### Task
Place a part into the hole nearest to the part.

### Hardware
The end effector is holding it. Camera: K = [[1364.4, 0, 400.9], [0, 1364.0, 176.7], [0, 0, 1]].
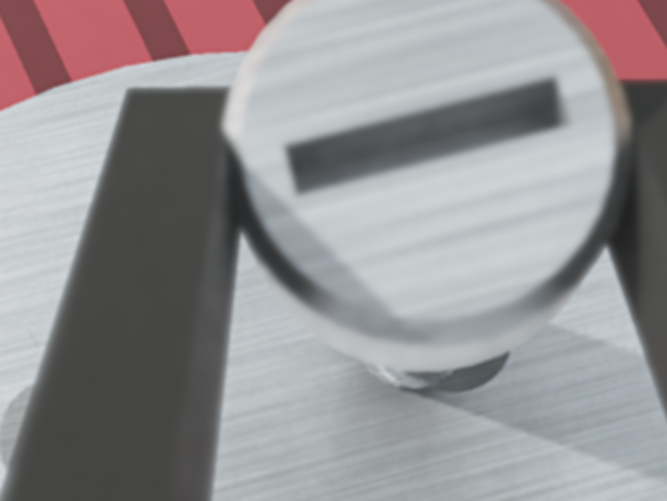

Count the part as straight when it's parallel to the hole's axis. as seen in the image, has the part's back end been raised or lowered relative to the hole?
it's been lowered.
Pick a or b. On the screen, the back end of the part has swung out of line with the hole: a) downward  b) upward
a
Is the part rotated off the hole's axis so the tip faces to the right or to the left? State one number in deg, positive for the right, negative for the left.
1
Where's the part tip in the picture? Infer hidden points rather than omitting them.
[411, 333]
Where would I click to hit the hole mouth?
[454, 332]
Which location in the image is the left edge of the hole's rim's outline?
[394, 332]
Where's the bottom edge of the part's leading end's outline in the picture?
[411, 385]
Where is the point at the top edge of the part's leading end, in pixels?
[411, 282]
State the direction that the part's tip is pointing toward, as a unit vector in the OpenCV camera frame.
[-0.01, 0.26, 0.96]
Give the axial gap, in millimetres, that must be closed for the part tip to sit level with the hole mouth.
Unclear from nearly end-on: about 0 to 15 mm. A look from the side would settle it.
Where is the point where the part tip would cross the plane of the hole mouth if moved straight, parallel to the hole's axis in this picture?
[411, 334]
